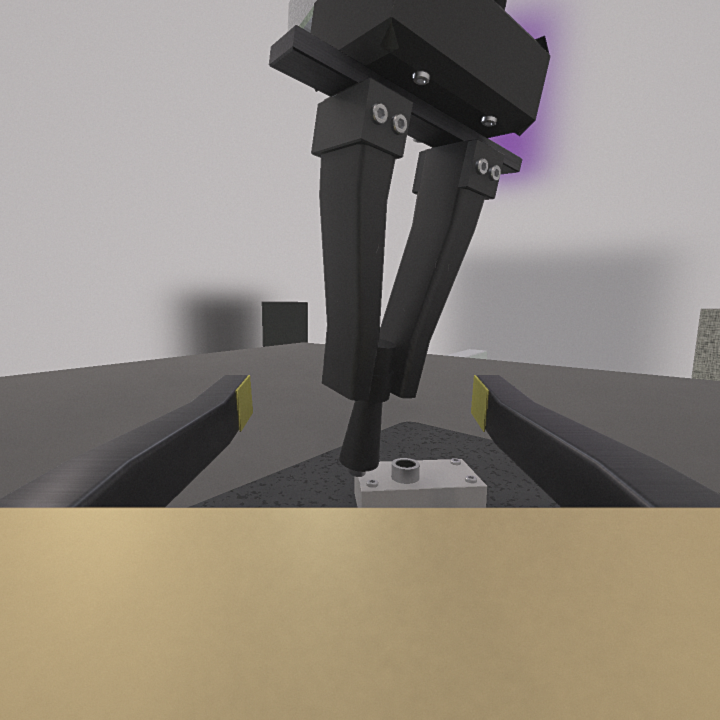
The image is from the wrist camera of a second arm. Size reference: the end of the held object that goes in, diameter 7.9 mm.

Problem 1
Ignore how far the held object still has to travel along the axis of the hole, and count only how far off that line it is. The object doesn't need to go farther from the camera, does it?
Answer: Yes, it does.

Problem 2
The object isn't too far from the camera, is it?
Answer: No, it isn't.

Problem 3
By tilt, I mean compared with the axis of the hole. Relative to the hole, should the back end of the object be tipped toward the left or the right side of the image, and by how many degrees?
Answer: Toward the left side, 8 degrees

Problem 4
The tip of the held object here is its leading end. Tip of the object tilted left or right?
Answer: Left

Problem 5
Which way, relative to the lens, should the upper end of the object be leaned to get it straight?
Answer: Away from the lens

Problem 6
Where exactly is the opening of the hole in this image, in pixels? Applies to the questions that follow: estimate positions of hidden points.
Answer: [405, 463]

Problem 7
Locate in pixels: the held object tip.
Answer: [356, 472]

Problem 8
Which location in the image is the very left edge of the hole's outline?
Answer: [395, 463]

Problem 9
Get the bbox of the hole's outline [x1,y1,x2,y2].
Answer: [395, 459, 415, 467]

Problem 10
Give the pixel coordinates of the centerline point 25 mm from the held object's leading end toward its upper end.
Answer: [365, 420]

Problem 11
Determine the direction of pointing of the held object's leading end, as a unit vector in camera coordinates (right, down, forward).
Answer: [-0.15, 0.95, 0.29]

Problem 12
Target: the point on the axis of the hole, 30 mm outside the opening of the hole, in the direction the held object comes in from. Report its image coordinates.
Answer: [407, 401]

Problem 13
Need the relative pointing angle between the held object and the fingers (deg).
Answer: 6

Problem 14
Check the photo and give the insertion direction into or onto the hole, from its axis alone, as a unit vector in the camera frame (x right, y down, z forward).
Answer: [-0.01, 0.99, 0.15]

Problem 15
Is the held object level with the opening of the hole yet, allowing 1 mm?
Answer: Yes

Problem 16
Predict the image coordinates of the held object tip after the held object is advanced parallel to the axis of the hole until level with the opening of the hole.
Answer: [356, 473]

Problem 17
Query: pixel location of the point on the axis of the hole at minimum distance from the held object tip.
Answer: [405, 461]
